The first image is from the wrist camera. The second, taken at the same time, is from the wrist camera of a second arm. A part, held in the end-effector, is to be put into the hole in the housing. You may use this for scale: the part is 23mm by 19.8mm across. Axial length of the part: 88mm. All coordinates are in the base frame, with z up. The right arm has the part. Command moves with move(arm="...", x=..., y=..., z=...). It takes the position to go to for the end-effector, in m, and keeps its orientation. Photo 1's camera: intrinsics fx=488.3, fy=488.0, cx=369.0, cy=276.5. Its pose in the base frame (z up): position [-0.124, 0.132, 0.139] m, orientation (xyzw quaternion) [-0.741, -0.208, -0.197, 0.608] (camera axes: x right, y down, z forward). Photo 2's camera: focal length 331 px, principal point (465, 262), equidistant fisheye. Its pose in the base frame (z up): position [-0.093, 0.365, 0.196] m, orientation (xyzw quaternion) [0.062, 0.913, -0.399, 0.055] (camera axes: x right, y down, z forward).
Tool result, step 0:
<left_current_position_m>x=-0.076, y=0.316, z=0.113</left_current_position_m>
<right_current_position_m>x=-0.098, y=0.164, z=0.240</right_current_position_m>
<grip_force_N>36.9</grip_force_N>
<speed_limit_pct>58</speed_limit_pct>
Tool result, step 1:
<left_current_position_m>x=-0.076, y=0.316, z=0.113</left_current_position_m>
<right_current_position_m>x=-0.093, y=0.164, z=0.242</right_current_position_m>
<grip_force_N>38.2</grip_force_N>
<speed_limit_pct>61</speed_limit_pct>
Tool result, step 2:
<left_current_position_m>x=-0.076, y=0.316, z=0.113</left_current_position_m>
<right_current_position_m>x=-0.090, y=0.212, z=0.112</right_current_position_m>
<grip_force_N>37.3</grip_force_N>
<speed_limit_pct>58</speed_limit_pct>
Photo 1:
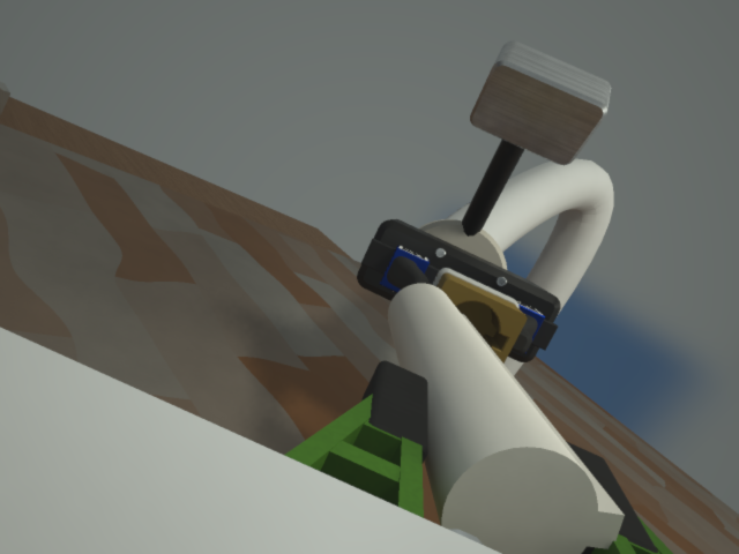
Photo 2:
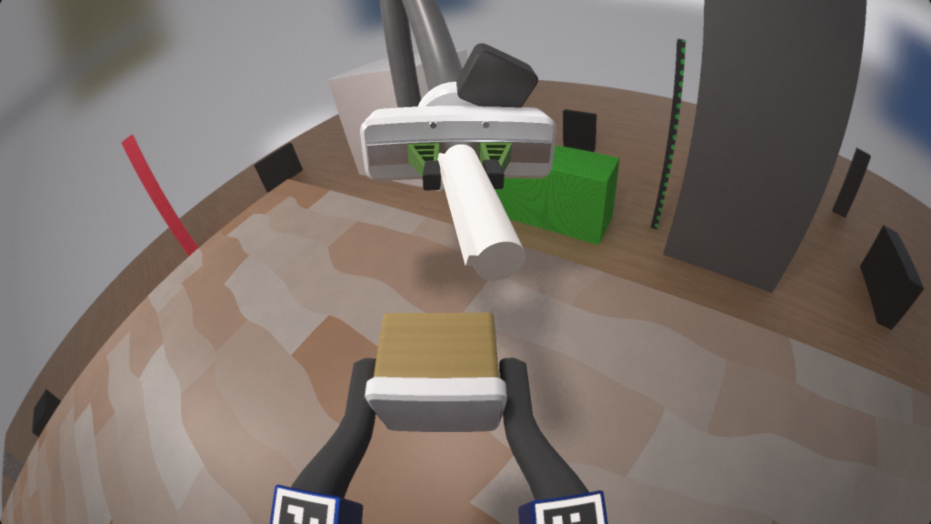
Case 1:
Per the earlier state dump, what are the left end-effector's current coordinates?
x=-0.076, y=0.316, z=0.113
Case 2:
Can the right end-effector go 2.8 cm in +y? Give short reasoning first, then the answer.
Now at x=-0.090, y=0.212, z=0.112
Move by x=0.000, y=0.028, z=0.000
x: -0.090 + 0.000 = -0.090
y: 0.212 + 0.028 = 0.240
z: 0.112 + 0.000 = 0.112
So: move(arm="right", x=-0.090, y=0.240, z=0.112)
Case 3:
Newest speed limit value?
58%
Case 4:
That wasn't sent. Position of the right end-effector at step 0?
x=-0.098, y=0.164, z=0.240
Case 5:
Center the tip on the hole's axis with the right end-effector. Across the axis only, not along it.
move(arm="right", x=-0.068, y=0.211, z=0.113)
